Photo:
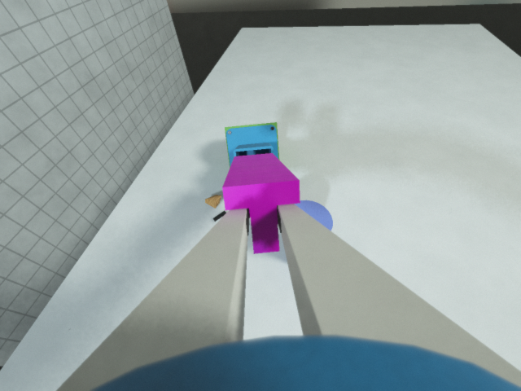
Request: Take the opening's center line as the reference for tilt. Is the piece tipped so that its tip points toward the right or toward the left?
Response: Its tip points toward the left.
